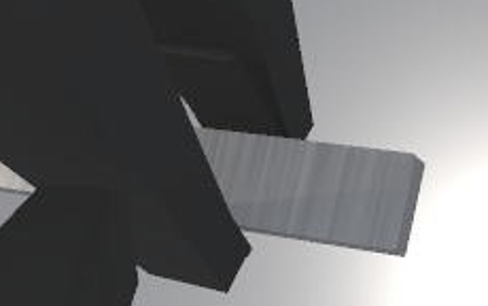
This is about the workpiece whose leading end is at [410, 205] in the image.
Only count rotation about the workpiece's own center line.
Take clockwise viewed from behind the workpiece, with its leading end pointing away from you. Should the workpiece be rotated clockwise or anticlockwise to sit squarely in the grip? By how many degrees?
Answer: anticlockwise, 21°

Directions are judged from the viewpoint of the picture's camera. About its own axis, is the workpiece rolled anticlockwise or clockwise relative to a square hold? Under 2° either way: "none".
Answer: anticlockwise

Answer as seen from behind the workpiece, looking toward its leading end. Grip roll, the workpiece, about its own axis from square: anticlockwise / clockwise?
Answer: clockwise

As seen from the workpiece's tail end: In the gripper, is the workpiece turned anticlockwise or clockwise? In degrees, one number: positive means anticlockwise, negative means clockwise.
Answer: -21
